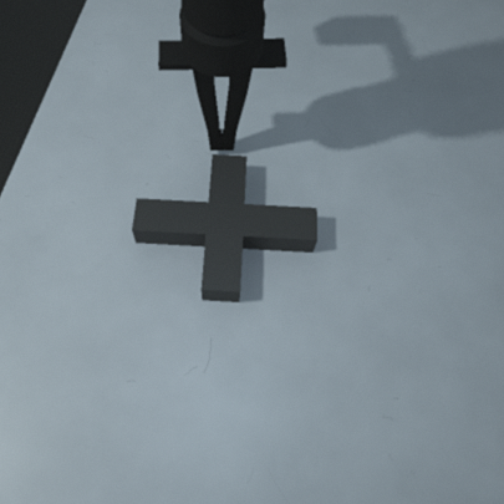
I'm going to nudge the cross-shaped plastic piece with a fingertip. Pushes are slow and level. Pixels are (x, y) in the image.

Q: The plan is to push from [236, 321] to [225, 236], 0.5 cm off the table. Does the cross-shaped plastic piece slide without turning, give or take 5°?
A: Yes.

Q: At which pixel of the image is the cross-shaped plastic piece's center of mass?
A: [225, 225]

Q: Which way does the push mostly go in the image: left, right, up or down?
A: up
